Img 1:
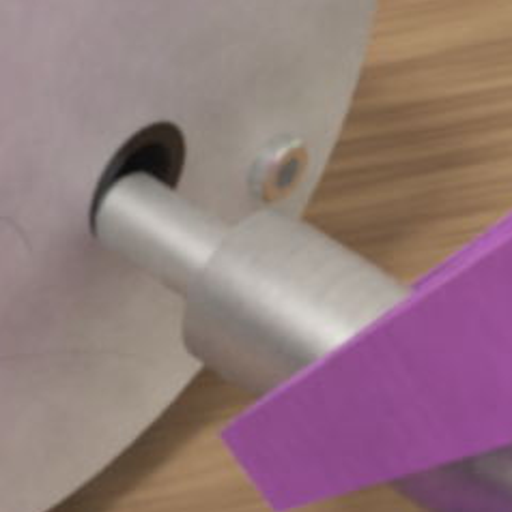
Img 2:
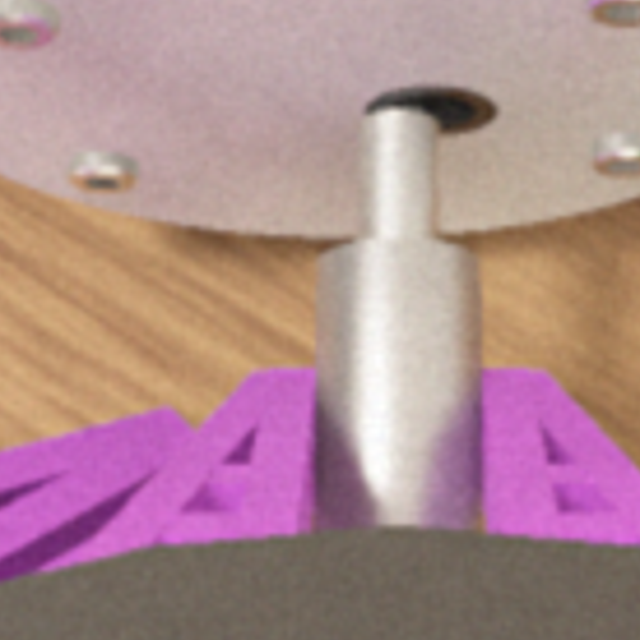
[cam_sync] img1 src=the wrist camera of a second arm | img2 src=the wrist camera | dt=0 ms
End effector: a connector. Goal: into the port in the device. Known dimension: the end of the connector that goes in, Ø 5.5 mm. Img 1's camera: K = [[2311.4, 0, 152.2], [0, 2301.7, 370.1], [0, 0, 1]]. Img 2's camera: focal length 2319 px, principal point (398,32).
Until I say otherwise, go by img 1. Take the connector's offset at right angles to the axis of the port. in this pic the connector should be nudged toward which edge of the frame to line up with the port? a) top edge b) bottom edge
a

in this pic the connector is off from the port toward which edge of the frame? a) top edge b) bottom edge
b

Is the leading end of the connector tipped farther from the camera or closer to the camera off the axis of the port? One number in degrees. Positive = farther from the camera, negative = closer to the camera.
0
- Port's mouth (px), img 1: (138,183)
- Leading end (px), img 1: (116,204)
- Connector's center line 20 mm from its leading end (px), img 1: (348,354)
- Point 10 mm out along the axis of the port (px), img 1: (250,254)
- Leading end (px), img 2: (398,115)
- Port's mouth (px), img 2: (431,111)
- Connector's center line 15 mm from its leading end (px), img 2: (398,321)
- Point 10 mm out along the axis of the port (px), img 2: (432,247)
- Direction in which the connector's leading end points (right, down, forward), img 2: [0.00, -0.91, 0.42]
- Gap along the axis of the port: 0.2 mm
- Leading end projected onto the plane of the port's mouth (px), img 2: (398,113)
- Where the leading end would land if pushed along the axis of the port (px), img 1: (114,203)

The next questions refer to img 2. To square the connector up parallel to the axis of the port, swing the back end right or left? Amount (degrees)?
0 degrees

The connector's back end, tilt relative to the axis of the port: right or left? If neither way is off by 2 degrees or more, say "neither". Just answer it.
neither
